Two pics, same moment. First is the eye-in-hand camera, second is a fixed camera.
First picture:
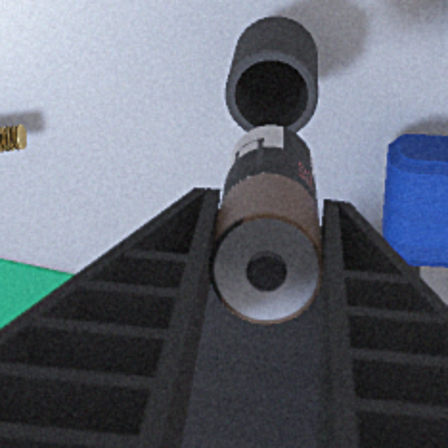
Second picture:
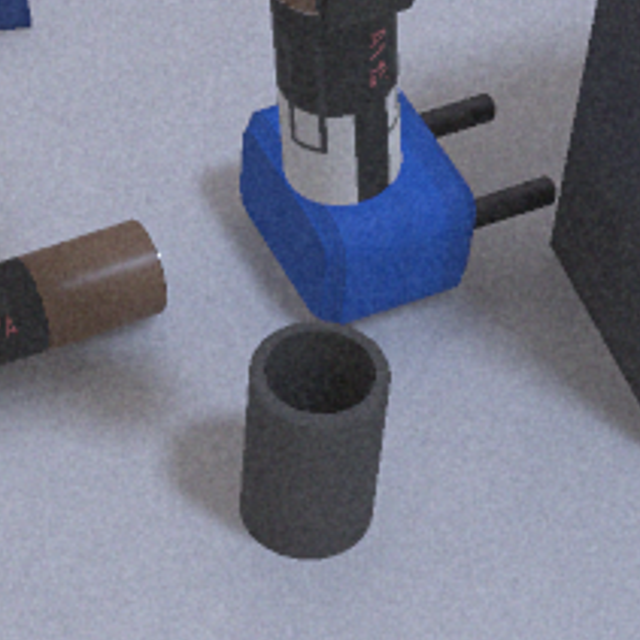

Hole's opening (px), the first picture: [271, 95]
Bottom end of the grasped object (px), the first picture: [271, 166]
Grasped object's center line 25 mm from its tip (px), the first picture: [269, 210]
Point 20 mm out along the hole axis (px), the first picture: [267, 128]
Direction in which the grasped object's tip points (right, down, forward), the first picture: [0.02, -0.10, 0.99]
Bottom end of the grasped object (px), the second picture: [342, 163]
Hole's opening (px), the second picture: [320, 371]
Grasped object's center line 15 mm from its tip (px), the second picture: [337, 74]
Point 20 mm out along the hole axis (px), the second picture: [330, 266]
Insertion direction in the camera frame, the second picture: [-0.01, 0.56, 0.83]
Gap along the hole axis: 36.5 mm
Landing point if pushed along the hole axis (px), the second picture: [321, 362]
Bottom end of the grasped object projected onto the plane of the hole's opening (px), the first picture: [277, 99]

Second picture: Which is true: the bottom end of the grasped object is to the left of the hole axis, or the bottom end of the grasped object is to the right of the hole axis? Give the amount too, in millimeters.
0.1 mm right

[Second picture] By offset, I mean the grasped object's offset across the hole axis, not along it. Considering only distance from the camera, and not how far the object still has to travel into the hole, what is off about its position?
It is too far from the camera

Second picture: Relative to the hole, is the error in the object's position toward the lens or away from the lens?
Away from the lens

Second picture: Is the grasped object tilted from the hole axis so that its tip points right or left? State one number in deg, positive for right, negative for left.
6.3

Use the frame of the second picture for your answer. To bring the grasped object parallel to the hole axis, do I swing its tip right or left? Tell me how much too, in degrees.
6.3° left

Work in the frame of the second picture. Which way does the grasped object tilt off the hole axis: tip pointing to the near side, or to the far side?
Far side

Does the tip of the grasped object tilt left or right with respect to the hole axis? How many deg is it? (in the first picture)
0.7° left

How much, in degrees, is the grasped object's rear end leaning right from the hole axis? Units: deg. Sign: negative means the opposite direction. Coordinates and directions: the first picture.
0.7
